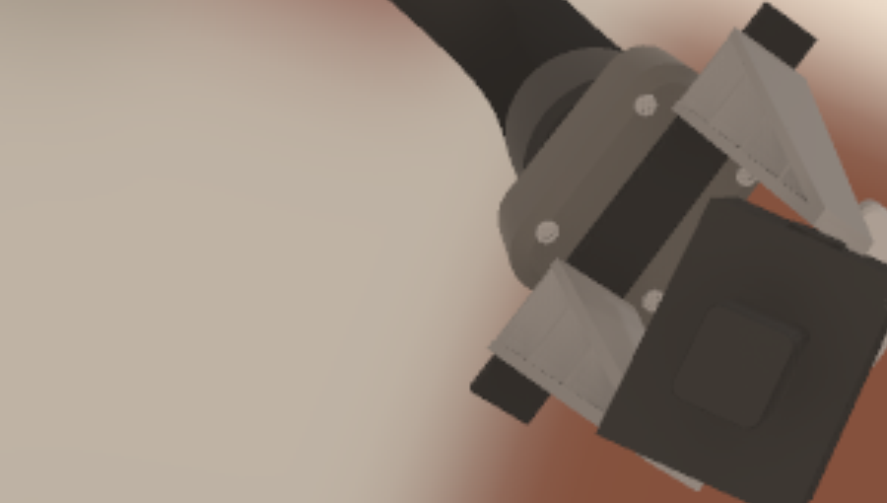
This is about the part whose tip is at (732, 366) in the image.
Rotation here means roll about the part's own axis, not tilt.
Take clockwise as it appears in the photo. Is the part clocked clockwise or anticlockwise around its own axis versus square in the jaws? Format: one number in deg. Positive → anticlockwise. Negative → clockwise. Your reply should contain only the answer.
11
